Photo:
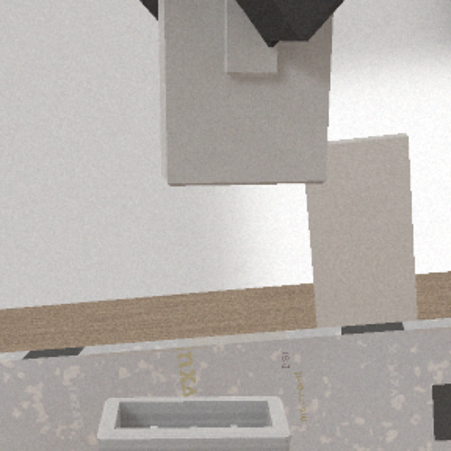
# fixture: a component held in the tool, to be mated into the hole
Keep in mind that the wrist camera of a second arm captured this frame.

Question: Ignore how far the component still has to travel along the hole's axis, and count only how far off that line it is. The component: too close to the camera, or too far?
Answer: Too far
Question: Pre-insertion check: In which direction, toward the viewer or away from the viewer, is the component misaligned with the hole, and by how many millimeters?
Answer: Away from the viewer, 4.6 mm
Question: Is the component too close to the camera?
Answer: No.
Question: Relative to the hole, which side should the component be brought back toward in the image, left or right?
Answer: Left
